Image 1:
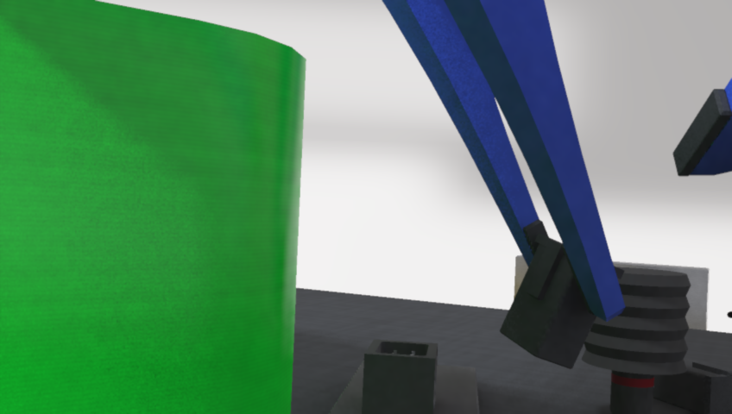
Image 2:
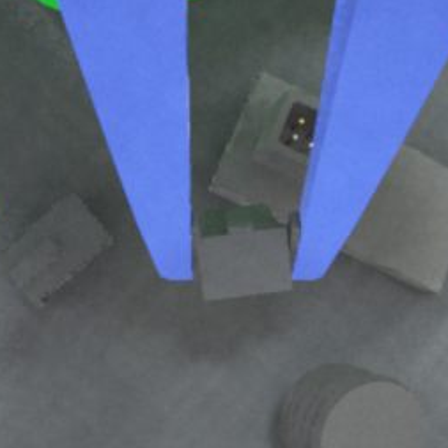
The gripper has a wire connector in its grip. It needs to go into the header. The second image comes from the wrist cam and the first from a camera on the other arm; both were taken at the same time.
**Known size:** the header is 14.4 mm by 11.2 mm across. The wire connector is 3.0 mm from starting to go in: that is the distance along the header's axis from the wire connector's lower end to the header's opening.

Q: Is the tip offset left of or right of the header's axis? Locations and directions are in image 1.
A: Right
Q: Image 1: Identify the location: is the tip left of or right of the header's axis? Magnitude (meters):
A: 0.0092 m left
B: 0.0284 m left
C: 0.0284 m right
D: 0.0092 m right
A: C
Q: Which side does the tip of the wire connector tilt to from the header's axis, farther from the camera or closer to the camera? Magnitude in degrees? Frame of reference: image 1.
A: 0°
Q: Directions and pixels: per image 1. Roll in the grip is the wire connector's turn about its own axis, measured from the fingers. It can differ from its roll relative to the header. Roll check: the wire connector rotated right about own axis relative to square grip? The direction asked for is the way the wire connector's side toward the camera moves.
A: Yes
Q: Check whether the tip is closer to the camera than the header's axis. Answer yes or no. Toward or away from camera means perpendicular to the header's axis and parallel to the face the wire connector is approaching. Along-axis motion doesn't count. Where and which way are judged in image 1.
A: Yes
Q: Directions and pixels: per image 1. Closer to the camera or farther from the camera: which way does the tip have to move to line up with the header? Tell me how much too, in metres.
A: Farther, 0.0079 m
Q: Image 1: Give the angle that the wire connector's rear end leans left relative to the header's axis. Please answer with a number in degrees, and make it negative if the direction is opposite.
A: -22
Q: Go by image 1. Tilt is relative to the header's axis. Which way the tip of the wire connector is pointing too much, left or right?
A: It points too much to the left.
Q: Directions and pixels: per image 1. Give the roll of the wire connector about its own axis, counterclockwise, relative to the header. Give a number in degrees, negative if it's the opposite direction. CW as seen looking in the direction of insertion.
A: 32
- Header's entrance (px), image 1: [402, 348]
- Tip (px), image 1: [534, 350]
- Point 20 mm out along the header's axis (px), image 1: [406, 259]
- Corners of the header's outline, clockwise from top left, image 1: [381, 341], [428, 344], [426, 356], [374, 352]
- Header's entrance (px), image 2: [314, 134]
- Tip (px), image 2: [237, 232]
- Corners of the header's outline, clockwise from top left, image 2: [294, 99], [350, 127], [334, 169], [277, 141]
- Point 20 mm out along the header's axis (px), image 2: [348, 110]
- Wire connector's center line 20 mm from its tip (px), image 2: [243, 259]
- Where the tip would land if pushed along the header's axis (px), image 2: [234, 233]
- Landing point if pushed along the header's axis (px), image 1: [533, 364]
